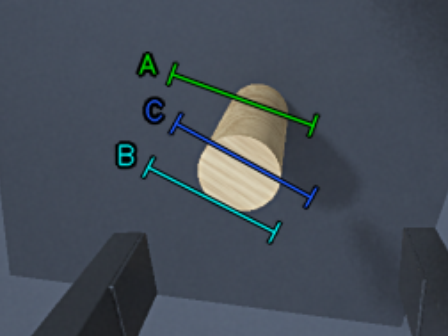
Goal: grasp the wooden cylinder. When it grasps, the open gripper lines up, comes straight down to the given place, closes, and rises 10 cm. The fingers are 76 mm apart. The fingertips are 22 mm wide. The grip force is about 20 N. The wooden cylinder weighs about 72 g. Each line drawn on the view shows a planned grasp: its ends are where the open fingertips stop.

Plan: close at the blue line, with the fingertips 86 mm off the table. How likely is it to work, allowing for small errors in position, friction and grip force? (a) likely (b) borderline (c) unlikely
a
